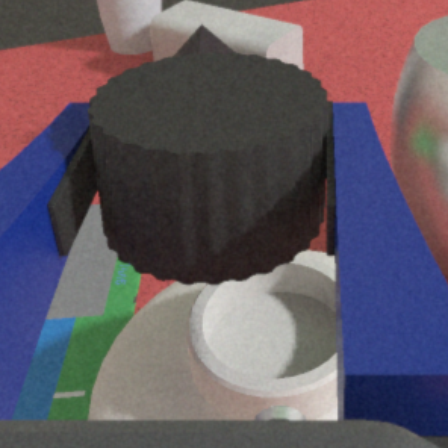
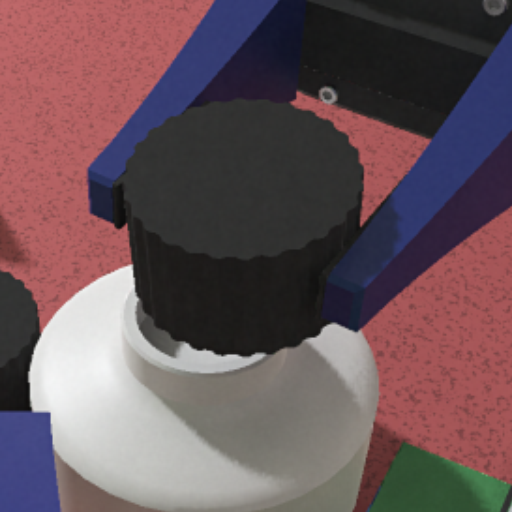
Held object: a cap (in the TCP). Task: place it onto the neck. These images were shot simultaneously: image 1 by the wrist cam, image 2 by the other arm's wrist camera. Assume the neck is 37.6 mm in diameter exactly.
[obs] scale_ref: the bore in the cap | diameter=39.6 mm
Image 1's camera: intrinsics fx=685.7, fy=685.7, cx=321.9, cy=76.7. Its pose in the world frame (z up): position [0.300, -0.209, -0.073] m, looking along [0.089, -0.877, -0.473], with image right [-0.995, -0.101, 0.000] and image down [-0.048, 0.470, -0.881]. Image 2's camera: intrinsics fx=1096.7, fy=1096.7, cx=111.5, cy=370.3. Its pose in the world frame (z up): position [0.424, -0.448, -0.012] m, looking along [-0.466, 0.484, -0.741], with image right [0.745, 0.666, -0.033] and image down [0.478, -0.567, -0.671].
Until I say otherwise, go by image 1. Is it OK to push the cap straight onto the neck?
No. Tilt the cap's top 5° closer to the camera, pivoting on its bottom. Move the cap 10.9 mm right and 7.4 mm closer to the camera. Then guide it straight on.
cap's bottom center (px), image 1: (216, 212)
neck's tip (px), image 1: (277, 315)
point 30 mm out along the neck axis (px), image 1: (272, 200)
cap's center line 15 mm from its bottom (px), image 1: (213, 146)
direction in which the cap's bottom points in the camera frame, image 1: [-0.02, 0.92, 0.40]
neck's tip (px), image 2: (205, 312)
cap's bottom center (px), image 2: (242, 273)
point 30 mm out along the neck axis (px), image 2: (209, 206)
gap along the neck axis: 22.5 mm
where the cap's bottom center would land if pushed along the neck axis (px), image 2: (236, 350)
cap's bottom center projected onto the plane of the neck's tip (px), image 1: (224, 294)

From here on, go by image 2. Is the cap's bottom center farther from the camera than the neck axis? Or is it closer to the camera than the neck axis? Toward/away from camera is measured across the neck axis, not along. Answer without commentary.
closer

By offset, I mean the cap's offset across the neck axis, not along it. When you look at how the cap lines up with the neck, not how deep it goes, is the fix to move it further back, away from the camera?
Yes
